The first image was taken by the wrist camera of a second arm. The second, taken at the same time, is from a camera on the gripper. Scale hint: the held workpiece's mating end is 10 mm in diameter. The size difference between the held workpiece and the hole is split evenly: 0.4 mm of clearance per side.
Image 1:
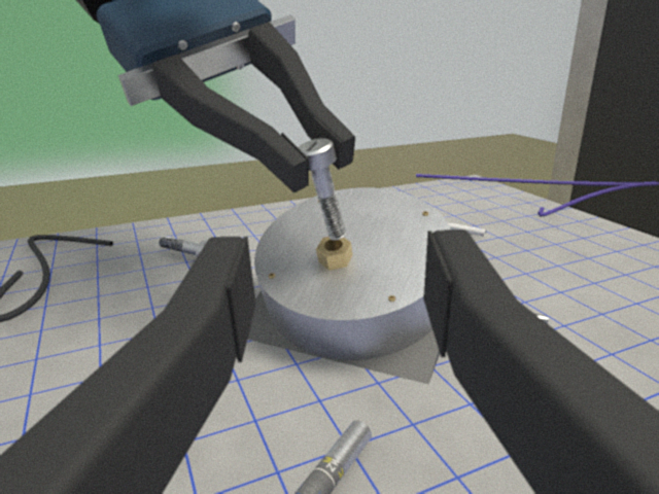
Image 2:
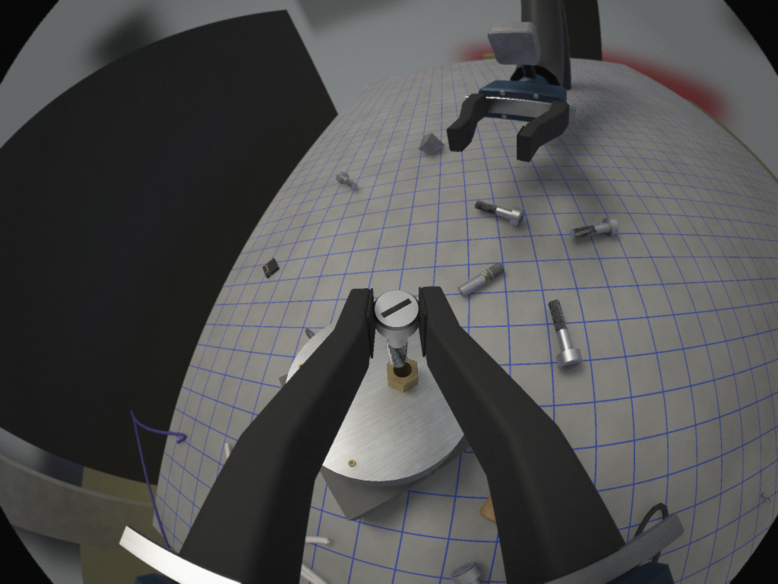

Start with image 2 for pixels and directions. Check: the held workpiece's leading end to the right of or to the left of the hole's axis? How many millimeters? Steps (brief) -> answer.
Leading end at (397, 359), hole at (402, 369)
Gap along the axis ≈ 6.9 mm
Pushed straight in, it lands at (398, 366)
Its miss has a component of 4.4 px to the left
Scale that way ≈ 1.75 px/mm
Offset = 4.4 / 1.75 = 2.5 mm
Final answer: 2.5 mm left
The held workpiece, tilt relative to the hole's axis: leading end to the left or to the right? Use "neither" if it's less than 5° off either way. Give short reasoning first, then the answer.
Leading end at (397, 359)
50 mm back along its center line: (396, 311)
If it were straight, that would be at (396, 295)
The difference has a component of 0.3 px to the right
At about 2.46 px/mm, that's 0.3 / 2.46 = 0.1 mm
Its tail end leans asin(0.1 / 50) = 0° that way
Final answer: neither
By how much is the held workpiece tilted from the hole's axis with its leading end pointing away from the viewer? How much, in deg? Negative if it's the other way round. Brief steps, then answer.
Leading end at (397, 359)
50 mm back along its center line: (396, 311)
If it were straight, that would be at (396, 295)
The difference has a component of 15.1 px toward the viewer
At about 1.78 px/mm, that's 15.1 / 1.78 = 8.5 mm
Its tail end leans asin(8.5 / 50) = 10° that way, so its leading end points away from the viewer
Final answer: 10
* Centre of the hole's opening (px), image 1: (333, 244)
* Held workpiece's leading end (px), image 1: (337, 235)
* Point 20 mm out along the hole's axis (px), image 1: (328, 216)
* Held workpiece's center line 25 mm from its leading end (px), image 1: (326, 195)
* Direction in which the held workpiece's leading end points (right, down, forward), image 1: [0.23, 0.82, 0.52]
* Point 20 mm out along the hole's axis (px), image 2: (402, 349)
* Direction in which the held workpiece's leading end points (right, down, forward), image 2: [0.03, 0.58, 0.81]
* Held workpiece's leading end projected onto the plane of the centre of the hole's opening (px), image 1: (339, 244)
